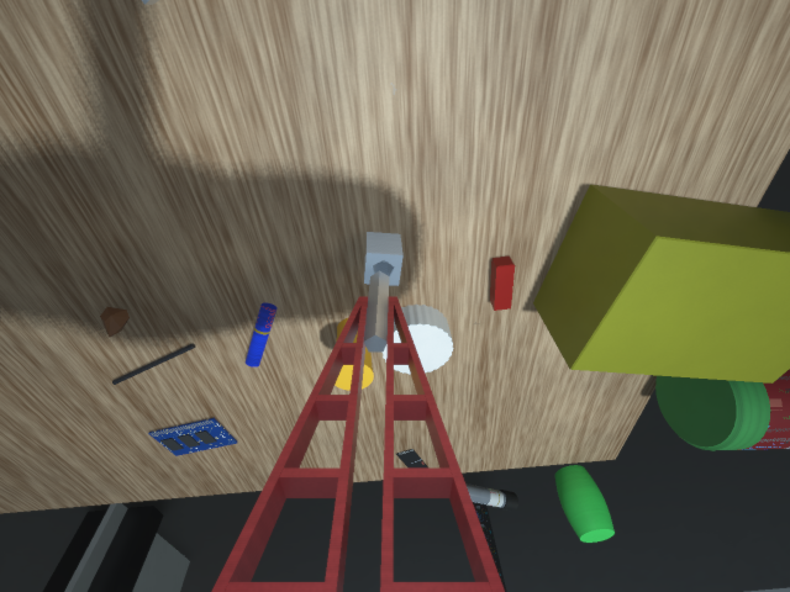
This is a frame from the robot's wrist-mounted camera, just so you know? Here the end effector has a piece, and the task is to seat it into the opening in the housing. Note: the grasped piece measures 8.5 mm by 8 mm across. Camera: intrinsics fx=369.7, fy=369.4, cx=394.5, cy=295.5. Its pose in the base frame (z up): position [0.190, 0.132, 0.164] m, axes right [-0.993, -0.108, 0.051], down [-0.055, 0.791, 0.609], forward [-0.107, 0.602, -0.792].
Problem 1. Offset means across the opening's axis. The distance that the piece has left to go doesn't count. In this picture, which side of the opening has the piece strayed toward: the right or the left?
It has strayed toward the left.
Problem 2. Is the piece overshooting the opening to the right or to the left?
left
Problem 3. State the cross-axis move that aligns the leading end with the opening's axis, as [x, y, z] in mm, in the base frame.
[-1.6, -0.4, 0.0]
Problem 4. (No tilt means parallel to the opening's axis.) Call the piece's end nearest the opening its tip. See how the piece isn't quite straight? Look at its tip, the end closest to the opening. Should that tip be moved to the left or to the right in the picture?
Left
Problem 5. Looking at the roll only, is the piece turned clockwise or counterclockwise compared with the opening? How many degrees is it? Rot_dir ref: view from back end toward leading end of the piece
counterclockwise, 6°
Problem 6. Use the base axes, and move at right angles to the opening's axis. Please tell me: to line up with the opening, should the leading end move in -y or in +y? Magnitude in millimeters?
-y, 0.4 mm
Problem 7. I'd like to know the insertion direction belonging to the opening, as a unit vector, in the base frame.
[0.00, 0.00, -1.00]
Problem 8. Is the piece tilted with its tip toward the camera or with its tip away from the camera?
It's tilted 3° with its tip away from the camera.
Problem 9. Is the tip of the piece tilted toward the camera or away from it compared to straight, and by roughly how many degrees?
Away from the camera, 3°
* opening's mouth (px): (383, 269)
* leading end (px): (379, 279)
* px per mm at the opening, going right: 2.2
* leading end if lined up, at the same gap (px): (383, 278)
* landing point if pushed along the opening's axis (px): (379, 270)
